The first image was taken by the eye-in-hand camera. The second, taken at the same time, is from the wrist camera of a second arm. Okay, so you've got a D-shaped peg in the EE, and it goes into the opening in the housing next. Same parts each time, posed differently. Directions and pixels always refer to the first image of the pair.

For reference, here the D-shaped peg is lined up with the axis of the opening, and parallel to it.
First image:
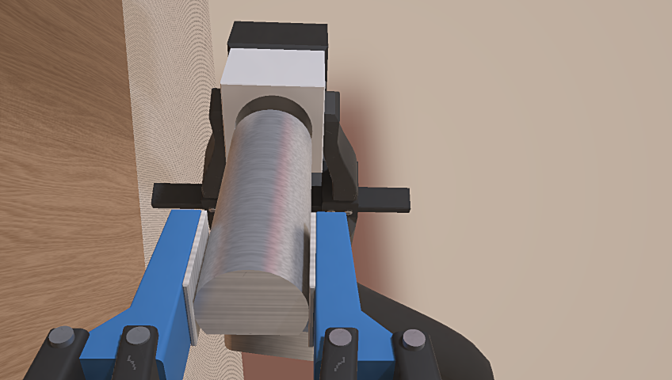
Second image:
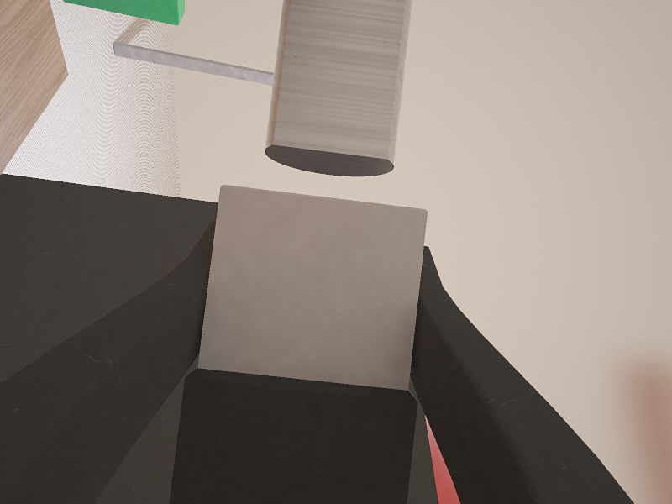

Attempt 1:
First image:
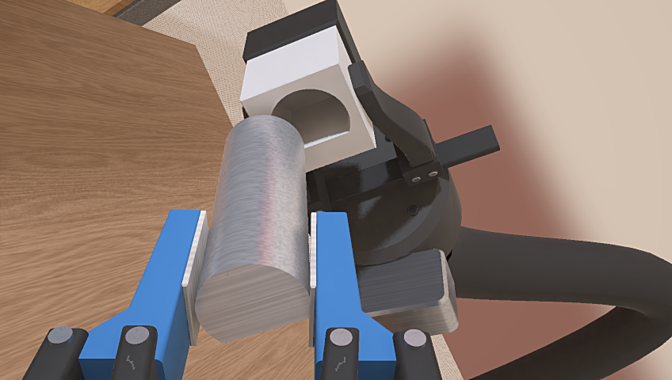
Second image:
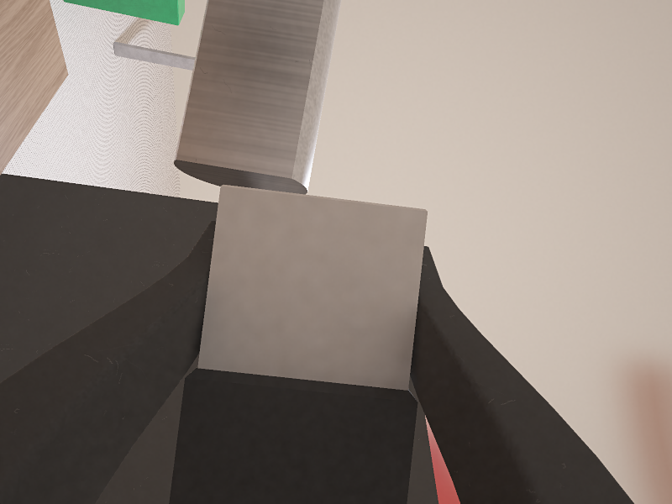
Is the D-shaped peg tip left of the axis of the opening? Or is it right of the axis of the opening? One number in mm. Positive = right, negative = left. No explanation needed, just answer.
-15.2
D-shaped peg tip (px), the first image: (264, 150)
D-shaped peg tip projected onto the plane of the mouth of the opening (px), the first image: (265, 144)

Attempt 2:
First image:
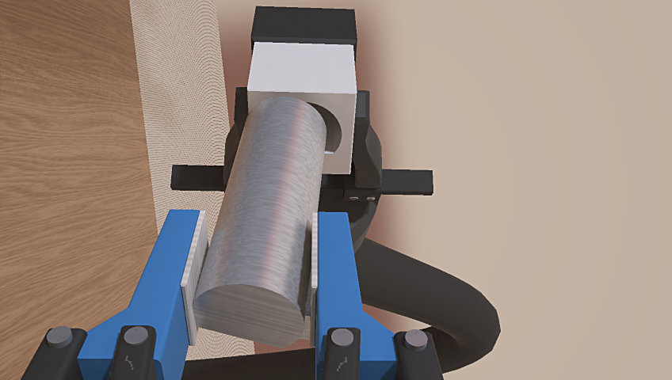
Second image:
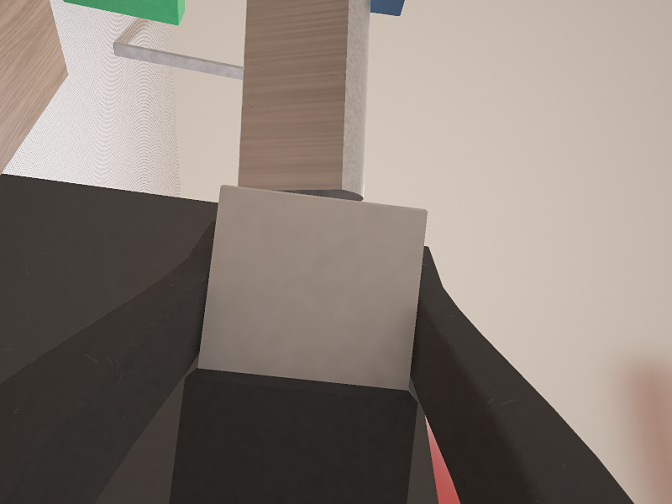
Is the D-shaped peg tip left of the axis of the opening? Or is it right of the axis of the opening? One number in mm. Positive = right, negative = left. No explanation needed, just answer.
-5.5
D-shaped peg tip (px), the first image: (286, 130)
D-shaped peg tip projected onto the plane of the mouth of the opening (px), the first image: (286, 126)

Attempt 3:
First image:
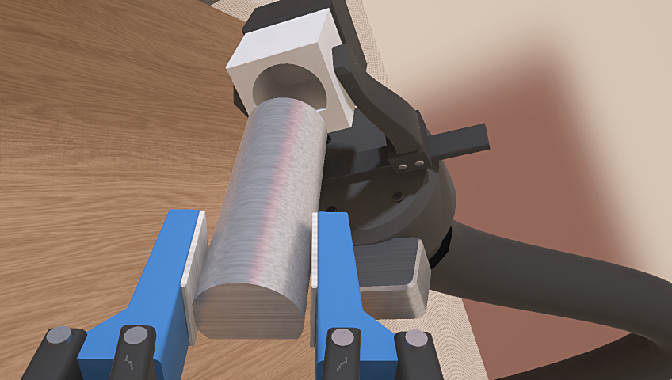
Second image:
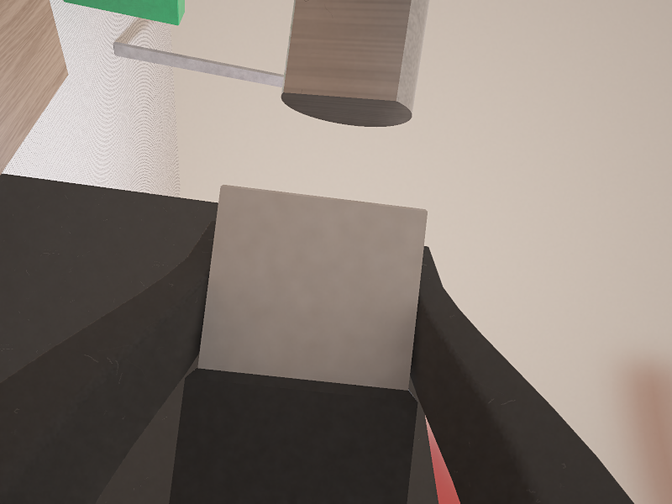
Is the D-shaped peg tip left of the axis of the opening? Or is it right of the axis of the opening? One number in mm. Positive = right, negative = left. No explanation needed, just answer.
3.1
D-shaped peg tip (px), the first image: (286, 132)
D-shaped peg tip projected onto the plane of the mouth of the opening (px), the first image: (297, 101)
